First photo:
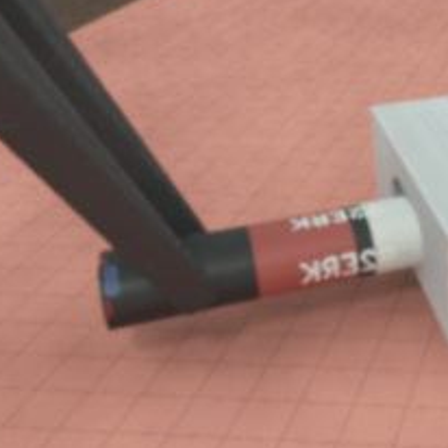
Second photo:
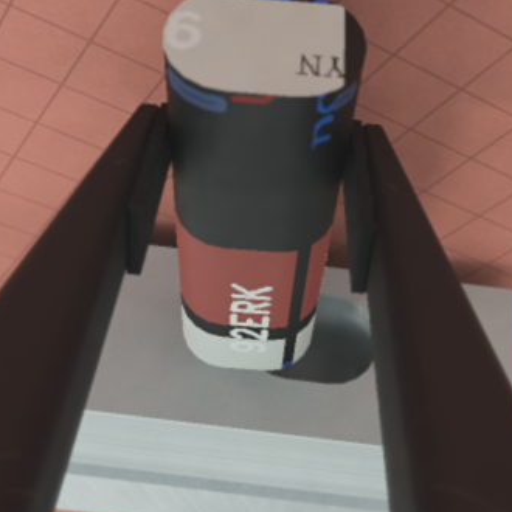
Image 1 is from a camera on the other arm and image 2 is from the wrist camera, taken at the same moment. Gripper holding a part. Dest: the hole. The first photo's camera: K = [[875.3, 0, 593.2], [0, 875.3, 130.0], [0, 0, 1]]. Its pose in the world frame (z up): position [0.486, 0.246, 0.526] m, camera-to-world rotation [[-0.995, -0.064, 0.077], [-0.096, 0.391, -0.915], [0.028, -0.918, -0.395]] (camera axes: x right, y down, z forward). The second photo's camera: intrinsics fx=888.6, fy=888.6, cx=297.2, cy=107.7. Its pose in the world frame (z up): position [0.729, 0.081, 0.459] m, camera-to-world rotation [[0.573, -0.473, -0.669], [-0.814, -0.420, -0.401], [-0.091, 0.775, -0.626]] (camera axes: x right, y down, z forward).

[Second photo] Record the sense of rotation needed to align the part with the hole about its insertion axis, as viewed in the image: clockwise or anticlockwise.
clockwise
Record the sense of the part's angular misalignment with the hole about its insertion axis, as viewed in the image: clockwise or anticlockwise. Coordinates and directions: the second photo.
anticlockwise
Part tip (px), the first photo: x=411, y=230
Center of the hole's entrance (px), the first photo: x=402, y=210
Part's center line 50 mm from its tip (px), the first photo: x=256, y=260
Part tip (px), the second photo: x=247, y=325
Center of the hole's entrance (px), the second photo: x=311, y=335
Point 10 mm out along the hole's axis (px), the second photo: x=315, y=315
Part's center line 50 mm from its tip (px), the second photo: x=255, y=204
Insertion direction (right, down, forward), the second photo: [-0.08, 0.62, 0.78]
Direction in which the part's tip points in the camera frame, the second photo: [-0.07, 0.62, 0.78]
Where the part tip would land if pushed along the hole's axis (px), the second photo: x=247, y=326
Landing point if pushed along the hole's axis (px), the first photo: x=412, y=229
